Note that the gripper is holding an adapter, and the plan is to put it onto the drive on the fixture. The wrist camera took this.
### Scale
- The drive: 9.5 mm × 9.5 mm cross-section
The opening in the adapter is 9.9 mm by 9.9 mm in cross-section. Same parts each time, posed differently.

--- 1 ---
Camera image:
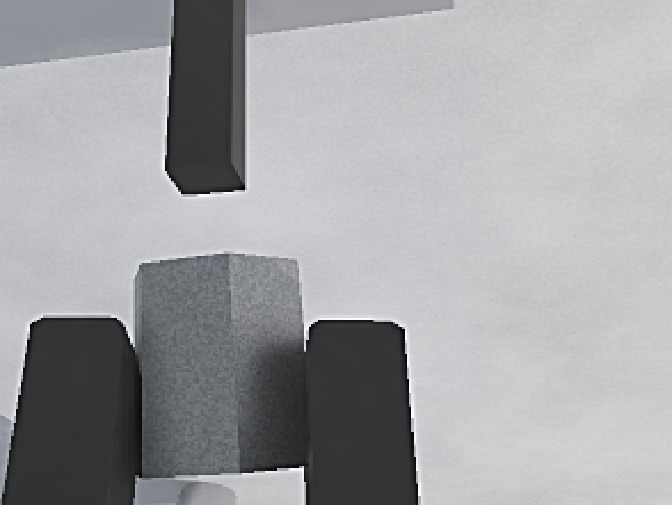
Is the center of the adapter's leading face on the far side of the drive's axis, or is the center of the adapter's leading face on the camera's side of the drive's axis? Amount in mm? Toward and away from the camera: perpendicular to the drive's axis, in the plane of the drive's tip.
far side, 1.7 mm
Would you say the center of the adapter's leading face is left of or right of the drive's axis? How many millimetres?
right, 1.3 mm
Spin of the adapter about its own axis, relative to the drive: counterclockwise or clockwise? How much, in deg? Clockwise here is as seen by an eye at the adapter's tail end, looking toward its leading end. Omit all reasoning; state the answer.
clockwise, 23.5°
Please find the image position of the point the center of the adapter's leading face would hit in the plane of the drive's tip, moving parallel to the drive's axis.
(215, 184)
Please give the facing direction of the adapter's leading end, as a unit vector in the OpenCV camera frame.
[-0.06, -0.91, 0.40]

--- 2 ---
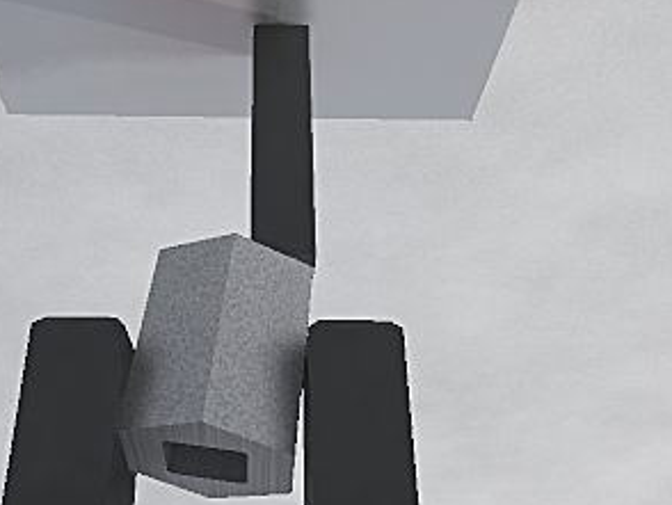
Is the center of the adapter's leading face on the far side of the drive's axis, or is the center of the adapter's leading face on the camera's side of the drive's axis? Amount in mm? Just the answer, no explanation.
camera's side, 7.4 mm
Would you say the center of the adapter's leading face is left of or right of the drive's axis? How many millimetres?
left, 6.4 mm
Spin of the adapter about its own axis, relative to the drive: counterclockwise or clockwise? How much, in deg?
counterclockwise, 0.8°
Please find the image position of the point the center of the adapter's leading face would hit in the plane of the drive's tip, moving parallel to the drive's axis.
(237, 246)
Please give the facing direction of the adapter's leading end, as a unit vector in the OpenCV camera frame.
[0.14, -0.70, 0.70]
